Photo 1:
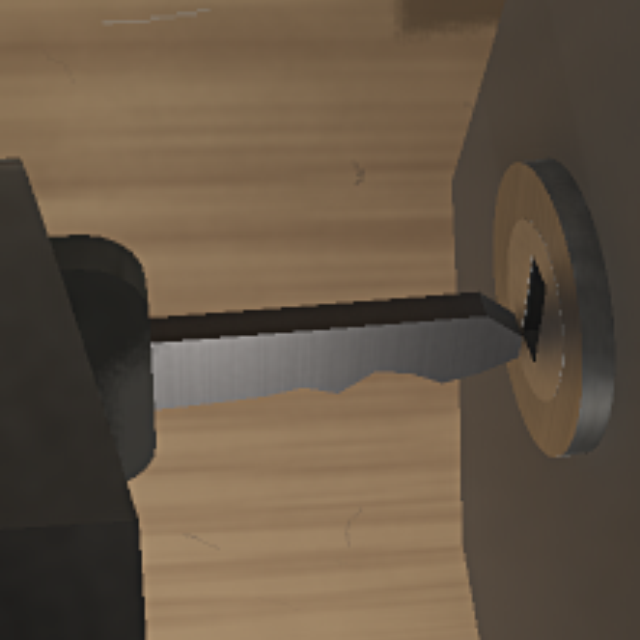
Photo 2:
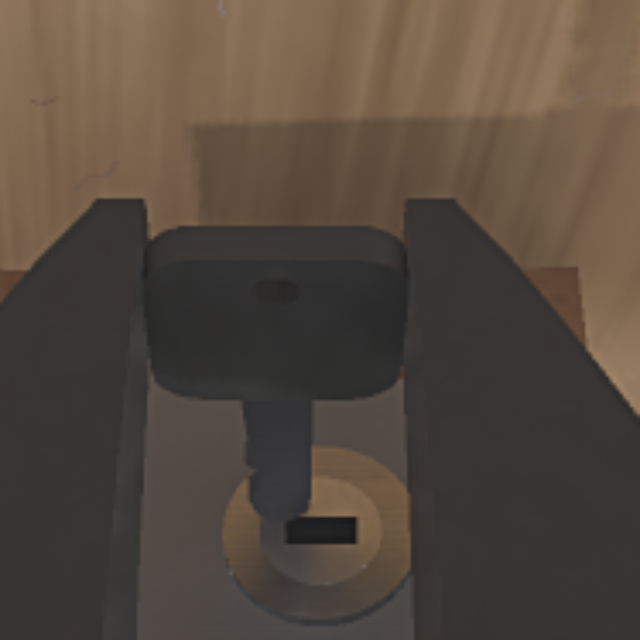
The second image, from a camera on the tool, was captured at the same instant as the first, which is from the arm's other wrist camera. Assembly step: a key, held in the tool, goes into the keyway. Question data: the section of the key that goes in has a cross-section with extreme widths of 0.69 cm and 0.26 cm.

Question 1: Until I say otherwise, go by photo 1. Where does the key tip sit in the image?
(516, 335)

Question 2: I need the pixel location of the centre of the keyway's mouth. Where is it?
(534, 310)

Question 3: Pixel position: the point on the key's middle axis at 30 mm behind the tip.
(107, 368)

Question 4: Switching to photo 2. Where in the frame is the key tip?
(277, 511)

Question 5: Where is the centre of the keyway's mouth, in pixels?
(320, 530)

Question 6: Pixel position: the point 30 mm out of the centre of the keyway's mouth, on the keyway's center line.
(312, 396)

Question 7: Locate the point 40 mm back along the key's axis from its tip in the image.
(275, 305)

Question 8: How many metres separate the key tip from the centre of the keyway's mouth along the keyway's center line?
0.0002 m

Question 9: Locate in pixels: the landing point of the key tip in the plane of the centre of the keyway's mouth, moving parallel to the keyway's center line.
(277, 512)

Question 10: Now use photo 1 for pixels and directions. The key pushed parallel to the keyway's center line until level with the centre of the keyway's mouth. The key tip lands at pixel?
(519, 334)

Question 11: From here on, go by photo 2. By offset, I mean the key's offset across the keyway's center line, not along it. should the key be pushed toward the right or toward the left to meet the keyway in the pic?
toward the right

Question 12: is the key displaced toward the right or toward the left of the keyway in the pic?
toward the left

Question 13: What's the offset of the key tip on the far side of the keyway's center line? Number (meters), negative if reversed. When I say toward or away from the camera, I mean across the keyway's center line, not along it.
0.0026

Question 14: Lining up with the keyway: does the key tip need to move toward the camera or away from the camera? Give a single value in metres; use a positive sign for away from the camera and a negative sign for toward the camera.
-0.0026

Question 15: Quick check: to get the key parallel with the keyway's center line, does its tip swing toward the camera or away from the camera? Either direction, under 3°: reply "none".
none

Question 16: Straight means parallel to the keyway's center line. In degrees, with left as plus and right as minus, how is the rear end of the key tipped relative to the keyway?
-3°

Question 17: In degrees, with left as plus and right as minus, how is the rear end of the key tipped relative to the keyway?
-3°

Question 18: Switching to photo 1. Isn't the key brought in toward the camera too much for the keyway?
No

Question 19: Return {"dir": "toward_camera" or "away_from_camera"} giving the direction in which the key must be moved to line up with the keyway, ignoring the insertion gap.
{"dir": "toward_camera"}

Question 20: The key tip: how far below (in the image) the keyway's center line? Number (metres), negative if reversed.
0.0016
